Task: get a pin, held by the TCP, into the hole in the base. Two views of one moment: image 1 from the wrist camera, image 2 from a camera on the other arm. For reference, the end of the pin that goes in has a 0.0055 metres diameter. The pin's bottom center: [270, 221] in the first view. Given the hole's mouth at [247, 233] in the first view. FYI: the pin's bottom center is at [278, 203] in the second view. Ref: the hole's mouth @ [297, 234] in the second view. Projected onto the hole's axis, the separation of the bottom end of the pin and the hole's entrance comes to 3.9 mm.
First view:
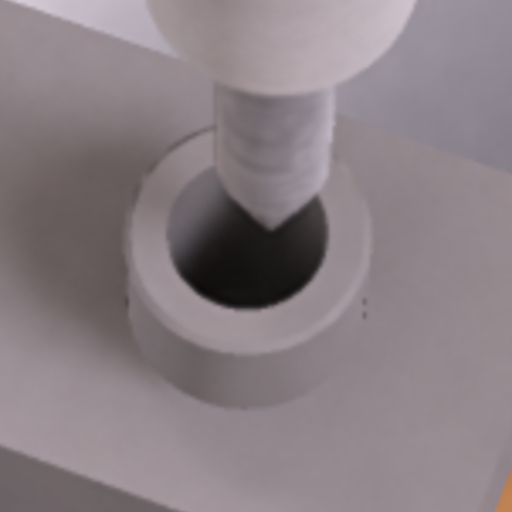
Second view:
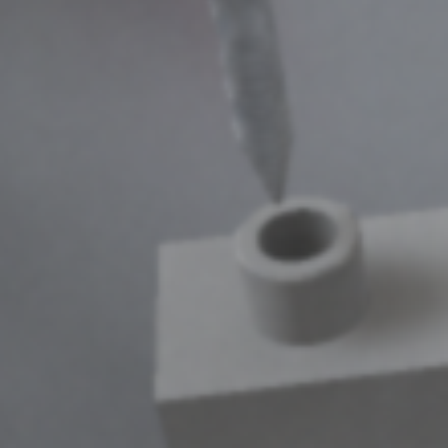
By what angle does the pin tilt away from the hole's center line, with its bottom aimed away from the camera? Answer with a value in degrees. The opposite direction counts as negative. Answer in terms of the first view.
0
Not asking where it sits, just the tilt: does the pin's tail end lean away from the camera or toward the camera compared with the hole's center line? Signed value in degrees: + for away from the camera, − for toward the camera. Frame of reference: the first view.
0
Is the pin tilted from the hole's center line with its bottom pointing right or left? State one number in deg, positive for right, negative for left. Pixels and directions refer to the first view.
0
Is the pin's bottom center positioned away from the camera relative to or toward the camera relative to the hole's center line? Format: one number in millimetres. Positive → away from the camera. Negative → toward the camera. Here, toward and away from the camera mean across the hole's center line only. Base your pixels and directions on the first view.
-0.8
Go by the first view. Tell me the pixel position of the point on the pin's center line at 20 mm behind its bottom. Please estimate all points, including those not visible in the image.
[276, 59]
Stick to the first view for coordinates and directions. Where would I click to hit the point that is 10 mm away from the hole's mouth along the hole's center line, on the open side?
[248, 159]
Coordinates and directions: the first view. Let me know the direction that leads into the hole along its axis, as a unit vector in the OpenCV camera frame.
[0.06, 0.23, 0.97]
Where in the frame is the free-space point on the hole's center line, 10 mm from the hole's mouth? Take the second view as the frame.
[283, 156]
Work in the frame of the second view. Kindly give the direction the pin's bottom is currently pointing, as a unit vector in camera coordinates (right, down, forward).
[0.10, 0.73, 0.68]
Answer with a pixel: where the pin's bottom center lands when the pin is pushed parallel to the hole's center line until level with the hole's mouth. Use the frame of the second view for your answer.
[283, 234]
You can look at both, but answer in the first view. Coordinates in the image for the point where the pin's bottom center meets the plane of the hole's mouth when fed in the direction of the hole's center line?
[269, 249]
